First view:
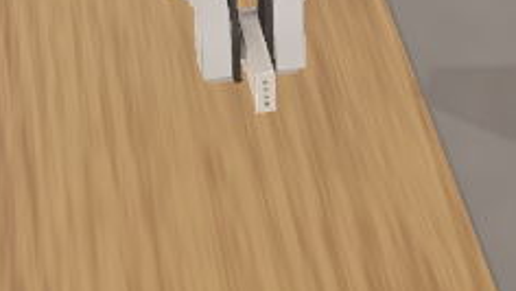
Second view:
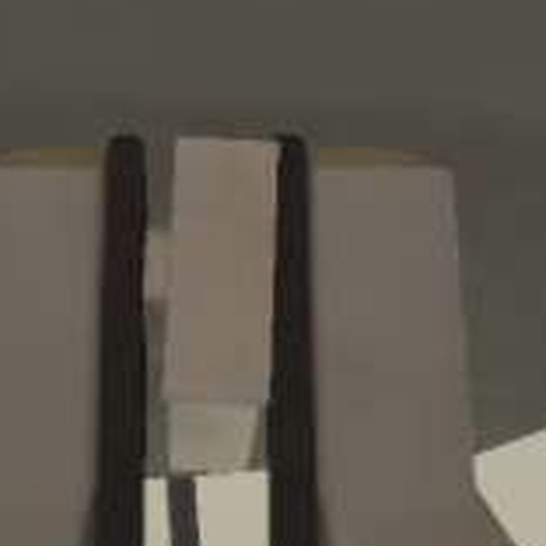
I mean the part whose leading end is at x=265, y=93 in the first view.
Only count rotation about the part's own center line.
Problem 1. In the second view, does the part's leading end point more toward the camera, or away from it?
Away
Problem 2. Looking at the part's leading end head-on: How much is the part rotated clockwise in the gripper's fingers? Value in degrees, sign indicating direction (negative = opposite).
-3
